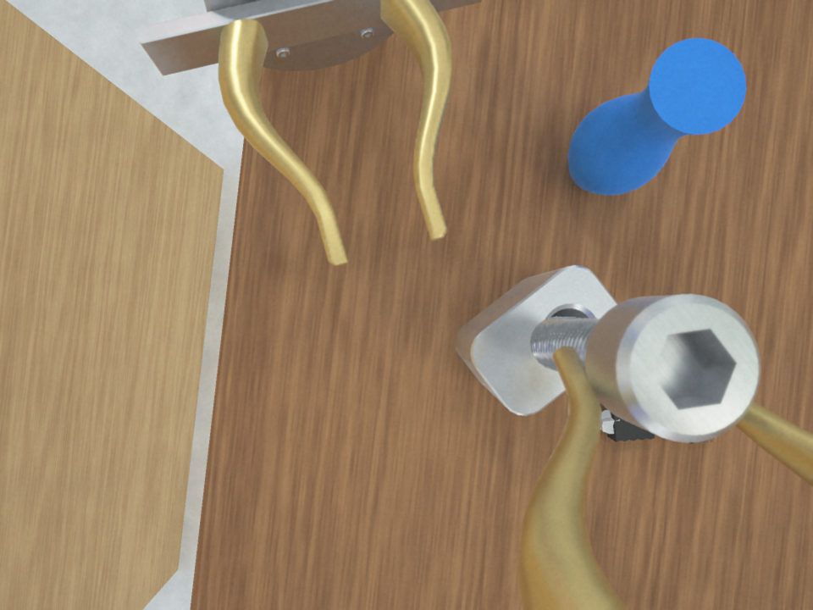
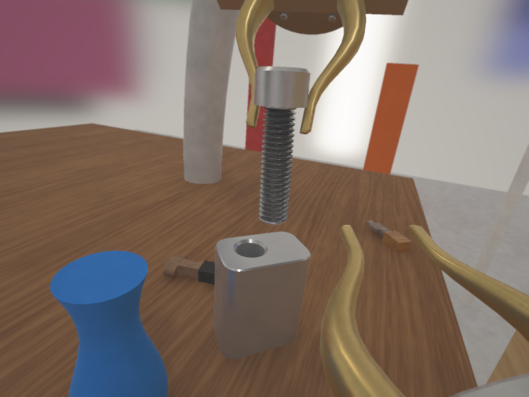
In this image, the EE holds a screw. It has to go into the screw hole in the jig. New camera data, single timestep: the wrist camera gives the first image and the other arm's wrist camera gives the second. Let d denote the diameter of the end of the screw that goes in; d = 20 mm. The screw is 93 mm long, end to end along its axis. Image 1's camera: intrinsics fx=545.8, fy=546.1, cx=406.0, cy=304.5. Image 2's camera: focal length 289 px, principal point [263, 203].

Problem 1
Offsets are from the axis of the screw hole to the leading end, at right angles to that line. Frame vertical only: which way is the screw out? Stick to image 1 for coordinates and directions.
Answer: Toward the bottom

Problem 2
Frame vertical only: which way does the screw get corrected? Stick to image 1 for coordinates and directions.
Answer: Toward the top

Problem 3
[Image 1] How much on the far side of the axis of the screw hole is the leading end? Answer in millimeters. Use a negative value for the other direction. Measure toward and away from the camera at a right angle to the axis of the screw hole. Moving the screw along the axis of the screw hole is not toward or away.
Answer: -13

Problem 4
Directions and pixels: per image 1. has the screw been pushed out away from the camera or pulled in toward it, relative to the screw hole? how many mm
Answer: pulled in toward the camera, 13 mm

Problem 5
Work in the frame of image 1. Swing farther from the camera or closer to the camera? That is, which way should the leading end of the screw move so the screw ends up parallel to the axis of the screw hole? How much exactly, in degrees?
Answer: Farther, 2.1°

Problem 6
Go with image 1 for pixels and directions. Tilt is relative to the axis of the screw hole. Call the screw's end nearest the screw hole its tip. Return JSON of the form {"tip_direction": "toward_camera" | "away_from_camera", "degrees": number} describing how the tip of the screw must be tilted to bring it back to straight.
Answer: {"tip_direction": "away_from_camera", "degrees": 2.1}
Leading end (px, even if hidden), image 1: [554, 342]
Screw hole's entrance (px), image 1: [571, 332]
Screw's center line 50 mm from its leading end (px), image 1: [609, 353]
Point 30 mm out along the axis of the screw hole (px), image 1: [595, 336]
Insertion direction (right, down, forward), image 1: [0.00, 0.01, 1.00]
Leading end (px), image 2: [273, 218]
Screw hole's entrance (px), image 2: [250, 247]
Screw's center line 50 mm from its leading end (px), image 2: [277, 145]
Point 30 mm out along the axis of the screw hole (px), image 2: [253, 209]
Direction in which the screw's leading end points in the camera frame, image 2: [-0.05, 0.93, 0.38]
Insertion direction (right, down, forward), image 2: [-0.08, 0.92, 0.39]
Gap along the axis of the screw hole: 25 mm
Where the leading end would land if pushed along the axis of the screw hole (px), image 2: [269, 249]
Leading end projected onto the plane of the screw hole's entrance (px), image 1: [538, 339]
